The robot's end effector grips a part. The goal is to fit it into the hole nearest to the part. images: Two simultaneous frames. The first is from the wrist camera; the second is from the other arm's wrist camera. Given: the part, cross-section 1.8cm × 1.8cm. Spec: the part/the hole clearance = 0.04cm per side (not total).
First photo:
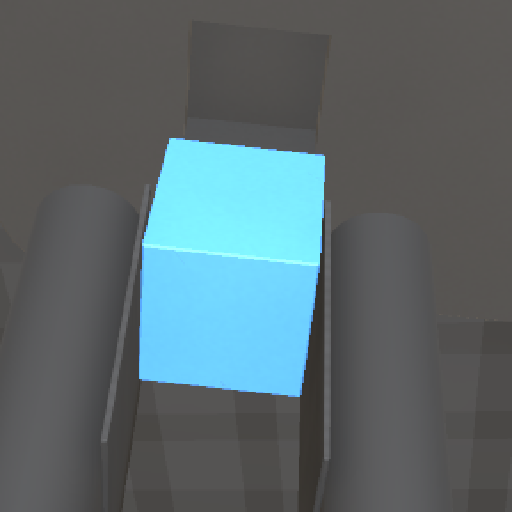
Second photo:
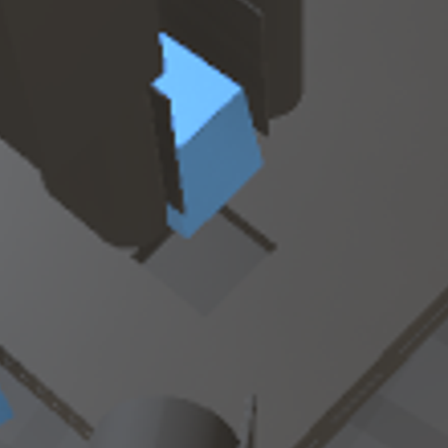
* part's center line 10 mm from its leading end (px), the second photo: [176, 141]
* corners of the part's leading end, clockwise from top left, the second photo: [112, 182], [187, 110], [263, 165], [187, 240]

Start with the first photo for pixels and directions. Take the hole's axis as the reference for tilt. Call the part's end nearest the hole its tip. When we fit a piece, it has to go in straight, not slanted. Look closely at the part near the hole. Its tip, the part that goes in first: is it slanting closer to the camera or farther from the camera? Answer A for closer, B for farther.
B

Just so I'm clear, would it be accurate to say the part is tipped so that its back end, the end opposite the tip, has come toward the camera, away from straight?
Yes
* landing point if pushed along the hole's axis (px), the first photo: [254, 89]
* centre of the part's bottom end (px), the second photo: [187, 174]

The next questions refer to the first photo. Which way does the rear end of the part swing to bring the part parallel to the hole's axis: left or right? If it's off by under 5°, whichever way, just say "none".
none
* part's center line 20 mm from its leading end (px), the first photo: [226, 311]
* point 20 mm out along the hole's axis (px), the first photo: [246, 175]
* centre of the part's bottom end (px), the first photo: [241, 211]
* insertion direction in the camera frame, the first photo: [0.03, -0.69, 0.73]
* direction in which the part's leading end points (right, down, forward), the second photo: [0.06, 0.30, 0.95]
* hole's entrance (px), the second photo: [203, 251]
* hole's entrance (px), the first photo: [254, 89]
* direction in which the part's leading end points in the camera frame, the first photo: [0.05, -0.62, 0.78]
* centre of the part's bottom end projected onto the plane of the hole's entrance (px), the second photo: [203, 251]
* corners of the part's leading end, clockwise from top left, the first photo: [169, 137], [325, 154], [307, 280], [163, 264]

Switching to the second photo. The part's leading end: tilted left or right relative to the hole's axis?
right

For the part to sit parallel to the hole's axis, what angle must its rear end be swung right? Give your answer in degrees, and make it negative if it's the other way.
4
